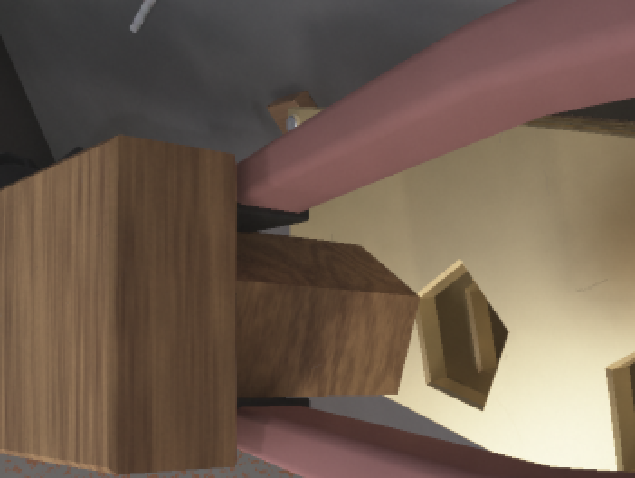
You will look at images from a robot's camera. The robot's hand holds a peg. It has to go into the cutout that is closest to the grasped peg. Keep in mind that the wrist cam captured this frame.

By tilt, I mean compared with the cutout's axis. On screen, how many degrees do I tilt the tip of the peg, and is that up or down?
9°, up
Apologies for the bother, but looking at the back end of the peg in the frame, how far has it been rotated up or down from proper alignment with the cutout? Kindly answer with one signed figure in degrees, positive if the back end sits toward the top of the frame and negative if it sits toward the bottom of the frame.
+9°
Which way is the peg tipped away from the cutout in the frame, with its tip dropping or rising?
dropping
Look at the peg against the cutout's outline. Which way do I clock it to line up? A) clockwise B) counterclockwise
A
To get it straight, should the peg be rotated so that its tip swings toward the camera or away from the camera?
Toward the camera
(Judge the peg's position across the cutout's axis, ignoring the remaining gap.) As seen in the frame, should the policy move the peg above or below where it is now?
Below
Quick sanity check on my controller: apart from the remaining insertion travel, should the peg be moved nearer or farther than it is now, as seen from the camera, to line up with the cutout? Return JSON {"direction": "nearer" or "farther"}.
{"direction": "farther"}
